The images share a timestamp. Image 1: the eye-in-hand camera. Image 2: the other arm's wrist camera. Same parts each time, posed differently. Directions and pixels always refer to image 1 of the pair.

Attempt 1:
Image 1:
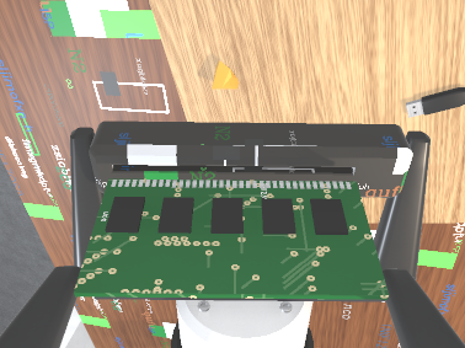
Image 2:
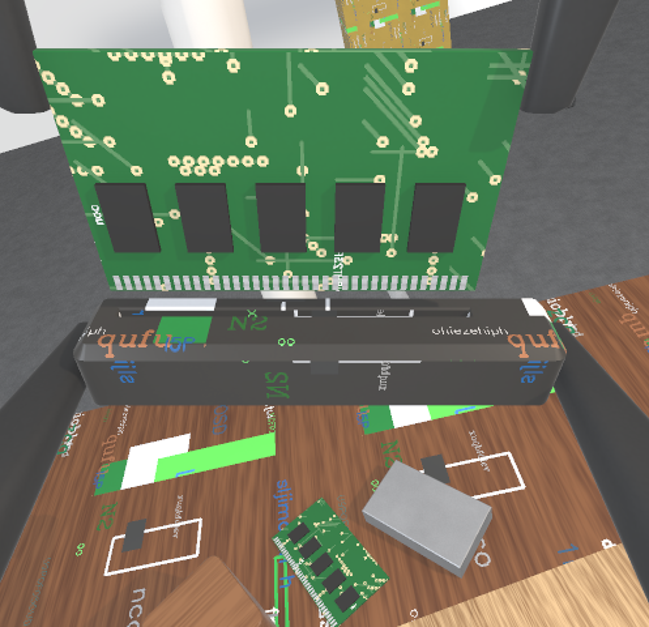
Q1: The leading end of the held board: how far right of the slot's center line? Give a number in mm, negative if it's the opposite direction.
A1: 0.0

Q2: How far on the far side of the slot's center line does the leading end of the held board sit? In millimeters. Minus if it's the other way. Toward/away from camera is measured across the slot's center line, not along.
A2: 0.0
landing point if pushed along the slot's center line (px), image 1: (232, 169)
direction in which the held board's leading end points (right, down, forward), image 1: [0.00, -0.71, 0.70]

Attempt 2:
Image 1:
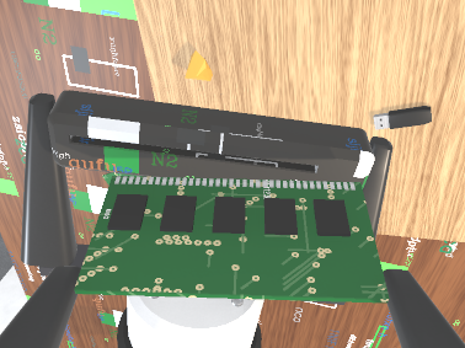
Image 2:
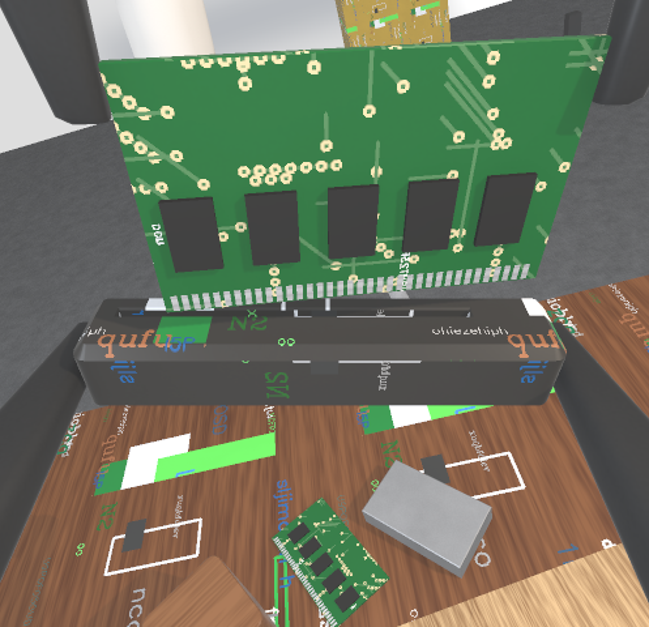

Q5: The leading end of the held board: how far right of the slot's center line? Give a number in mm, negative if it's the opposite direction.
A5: +12.7

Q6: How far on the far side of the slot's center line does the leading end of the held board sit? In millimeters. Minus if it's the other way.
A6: +3.3
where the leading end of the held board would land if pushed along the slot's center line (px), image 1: (236, 166)
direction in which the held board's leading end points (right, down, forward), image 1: [0.03, -0.72, 0.69]

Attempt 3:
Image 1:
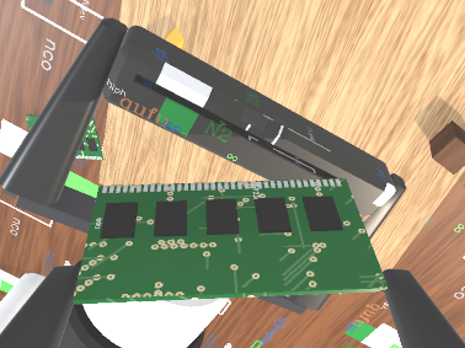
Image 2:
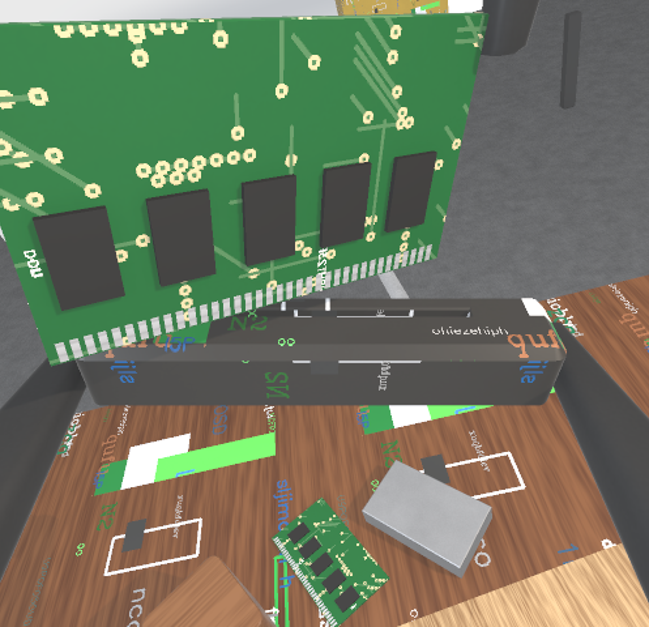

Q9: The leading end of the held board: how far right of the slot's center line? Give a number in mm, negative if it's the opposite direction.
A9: -8.2

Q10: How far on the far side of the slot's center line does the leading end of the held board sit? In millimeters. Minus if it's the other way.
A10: +8.6
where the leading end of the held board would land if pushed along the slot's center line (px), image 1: (224, 160)
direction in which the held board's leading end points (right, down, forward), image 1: [-0.06, -0.70, 0.71]

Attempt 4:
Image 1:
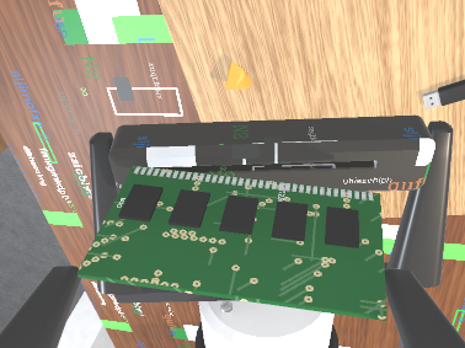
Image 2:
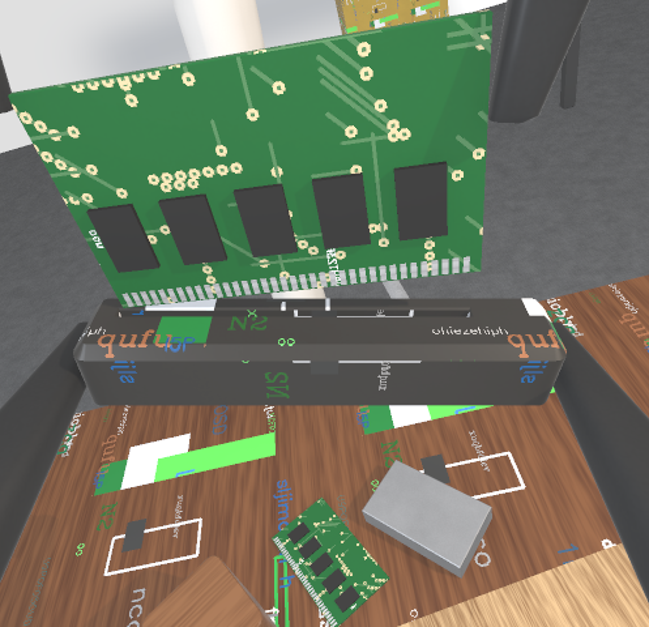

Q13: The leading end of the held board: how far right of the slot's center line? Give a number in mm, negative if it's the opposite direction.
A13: +0.1

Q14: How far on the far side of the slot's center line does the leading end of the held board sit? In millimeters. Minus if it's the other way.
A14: +0.1
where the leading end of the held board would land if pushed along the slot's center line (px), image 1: (252, 168)
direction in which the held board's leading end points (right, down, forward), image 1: [0.17, -0.72, 0.67]
